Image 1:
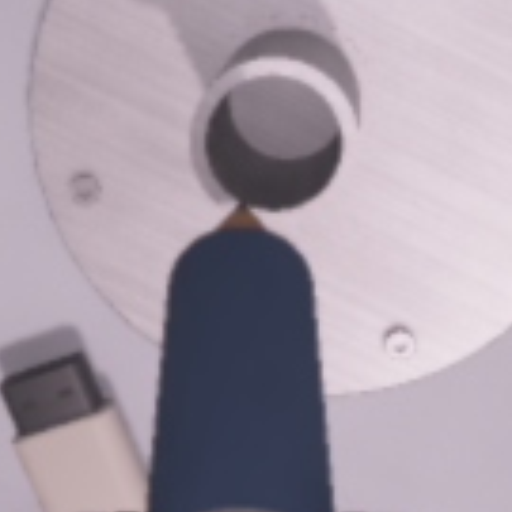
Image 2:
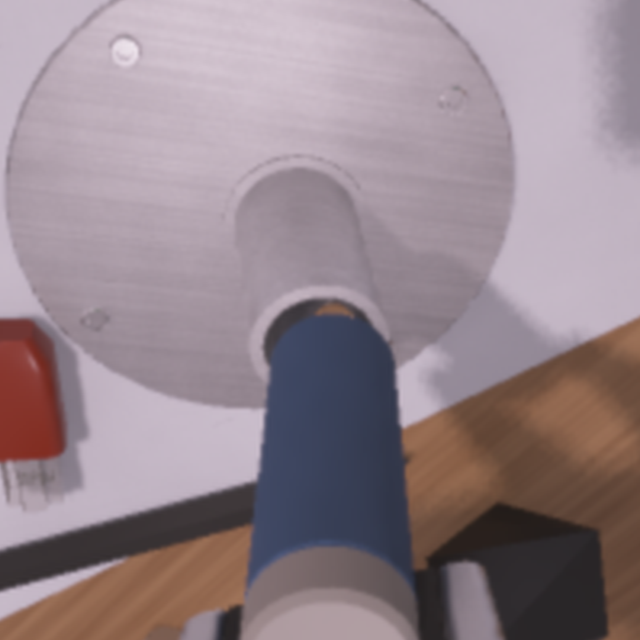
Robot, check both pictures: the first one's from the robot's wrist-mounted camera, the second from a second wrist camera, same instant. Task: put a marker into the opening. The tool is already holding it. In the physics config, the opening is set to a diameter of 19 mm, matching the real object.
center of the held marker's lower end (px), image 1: [241, 209]
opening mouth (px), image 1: [273, 144]
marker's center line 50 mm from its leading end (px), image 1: [240, 401]
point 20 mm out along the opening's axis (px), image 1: [264, 172]
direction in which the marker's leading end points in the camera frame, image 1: [0.01, -0.48, 0.88]
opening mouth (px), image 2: [319, 344]
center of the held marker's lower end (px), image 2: [333, 303]
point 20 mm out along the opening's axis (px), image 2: [334, 419]
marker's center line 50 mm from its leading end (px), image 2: [331, 462]
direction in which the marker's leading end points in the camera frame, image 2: [0.01, -0.48, 0.88]
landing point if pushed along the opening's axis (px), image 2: [331, 296]
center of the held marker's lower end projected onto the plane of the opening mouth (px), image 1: [242, 205]
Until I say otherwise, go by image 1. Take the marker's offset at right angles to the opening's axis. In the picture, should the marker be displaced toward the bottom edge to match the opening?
No
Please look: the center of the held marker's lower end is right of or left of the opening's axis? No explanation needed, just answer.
left
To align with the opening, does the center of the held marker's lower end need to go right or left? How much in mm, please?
right, 4 mm
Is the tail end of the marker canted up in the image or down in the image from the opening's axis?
down
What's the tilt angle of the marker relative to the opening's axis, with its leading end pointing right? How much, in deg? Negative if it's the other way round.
-4
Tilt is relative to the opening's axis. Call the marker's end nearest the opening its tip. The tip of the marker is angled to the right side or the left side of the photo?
It is angled to the left side.
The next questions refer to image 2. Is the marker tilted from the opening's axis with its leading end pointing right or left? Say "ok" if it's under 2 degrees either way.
right
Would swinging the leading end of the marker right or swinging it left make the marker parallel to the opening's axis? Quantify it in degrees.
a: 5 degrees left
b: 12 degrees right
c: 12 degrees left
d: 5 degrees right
a
